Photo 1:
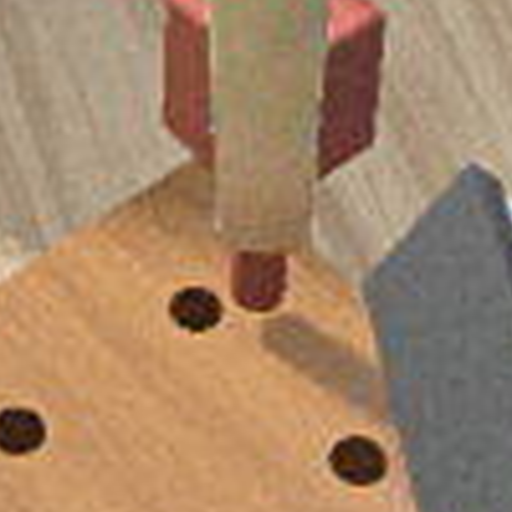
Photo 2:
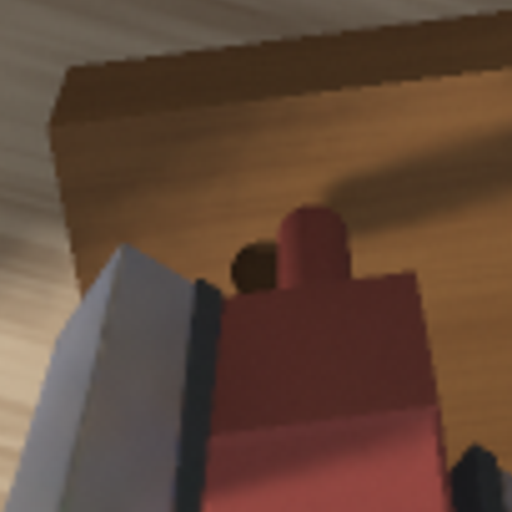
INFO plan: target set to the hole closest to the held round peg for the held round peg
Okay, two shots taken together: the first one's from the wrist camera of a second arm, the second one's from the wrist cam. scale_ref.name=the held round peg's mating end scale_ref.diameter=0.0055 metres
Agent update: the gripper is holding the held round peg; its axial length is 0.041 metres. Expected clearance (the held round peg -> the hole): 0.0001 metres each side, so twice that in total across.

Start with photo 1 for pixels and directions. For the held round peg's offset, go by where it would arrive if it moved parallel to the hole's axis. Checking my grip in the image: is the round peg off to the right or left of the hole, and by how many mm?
Right, 6.1 mm
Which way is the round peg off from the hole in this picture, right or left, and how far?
Right, 6.1 mm
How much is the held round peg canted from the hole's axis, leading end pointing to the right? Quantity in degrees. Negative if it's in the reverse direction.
-1
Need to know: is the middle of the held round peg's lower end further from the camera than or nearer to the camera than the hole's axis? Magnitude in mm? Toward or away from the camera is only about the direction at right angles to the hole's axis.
0.3 mm nearer
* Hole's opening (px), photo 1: [196, 309]
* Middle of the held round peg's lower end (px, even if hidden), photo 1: [257, 294]
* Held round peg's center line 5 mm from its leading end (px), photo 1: [259, 262]
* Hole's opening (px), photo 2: [266, 273]
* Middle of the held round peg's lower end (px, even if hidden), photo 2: [312, 234]
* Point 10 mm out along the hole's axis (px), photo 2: [263, 332]
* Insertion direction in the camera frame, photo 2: [0.00, -0.36, 0.93]
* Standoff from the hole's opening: 2.9 mm
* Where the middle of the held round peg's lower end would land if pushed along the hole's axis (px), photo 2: [312, 218]
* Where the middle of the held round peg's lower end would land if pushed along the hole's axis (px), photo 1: [256, 314]
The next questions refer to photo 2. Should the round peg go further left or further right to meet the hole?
left
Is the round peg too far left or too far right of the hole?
right
